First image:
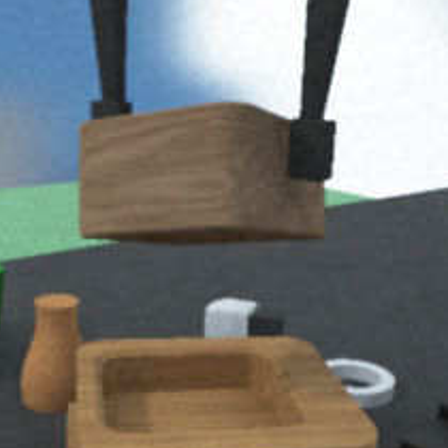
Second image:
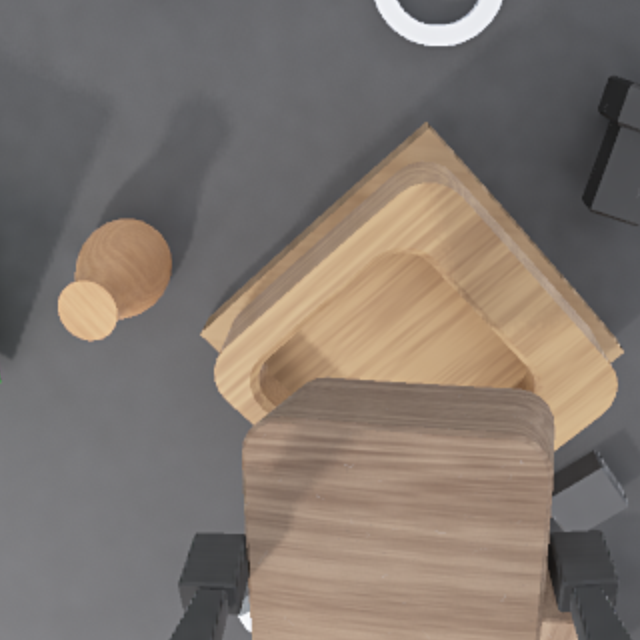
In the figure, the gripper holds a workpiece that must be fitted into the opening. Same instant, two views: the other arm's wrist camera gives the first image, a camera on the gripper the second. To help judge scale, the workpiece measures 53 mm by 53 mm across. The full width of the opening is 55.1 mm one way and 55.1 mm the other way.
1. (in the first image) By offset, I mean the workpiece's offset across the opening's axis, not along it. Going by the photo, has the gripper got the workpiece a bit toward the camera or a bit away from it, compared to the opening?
A bit toward the camera, 5.0 mm.
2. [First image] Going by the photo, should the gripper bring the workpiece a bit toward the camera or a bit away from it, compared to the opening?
A bit away from the camera, 5.0 mm.
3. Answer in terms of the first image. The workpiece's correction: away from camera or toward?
Away from the camera.
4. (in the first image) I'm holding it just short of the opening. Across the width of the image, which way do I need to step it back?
To the left.
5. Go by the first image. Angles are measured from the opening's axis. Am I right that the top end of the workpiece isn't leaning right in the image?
Yes
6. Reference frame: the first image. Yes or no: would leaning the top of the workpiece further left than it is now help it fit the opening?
no
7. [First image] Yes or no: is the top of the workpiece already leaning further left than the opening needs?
yes
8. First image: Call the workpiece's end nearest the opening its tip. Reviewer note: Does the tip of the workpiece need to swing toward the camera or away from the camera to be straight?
The tip needs to swing 17° away from the camera.
